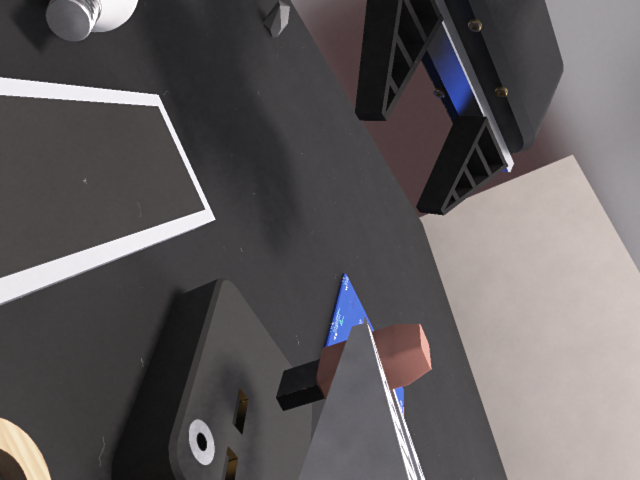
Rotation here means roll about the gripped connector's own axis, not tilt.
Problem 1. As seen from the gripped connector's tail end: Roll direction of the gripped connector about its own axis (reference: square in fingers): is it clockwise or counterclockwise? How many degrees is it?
11° clockwise

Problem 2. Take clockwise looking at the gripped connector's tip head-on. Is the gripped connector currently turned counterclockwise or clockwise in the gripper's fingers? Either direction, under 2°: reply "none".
counterclockwise

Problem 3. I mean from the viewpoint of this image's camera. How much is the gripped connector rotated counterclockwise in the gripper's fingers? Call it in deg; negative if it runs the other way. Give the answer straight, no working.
-11
